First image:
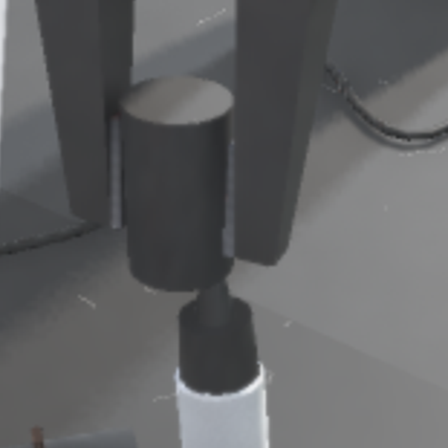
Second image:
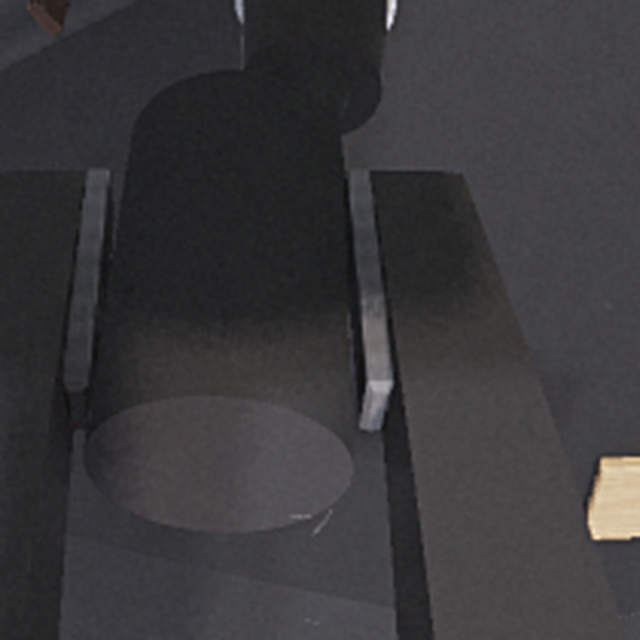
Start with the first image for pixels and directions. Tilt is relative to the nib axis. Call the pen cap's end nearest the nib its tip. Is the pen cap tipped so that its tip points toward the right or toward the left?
Its tip points toward the left.
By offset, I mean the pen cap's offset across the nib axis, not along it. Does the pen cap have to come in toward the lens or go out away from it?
in
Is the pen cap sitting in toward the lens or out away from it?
out
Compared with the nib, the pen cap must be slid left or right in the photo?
Right
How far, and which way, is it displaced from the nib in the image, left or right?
4.9 mm left
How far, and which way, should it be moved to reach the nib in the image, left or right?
4.9 mm right
